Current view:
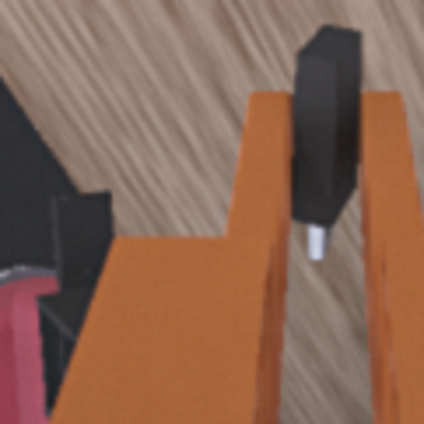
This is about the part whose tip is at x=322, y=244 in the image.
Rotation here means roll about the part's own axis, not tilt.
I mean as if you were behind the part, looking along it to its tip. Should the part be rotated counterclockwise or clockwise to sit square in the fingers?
counterclockwise
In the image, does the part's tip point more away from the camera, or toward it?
away
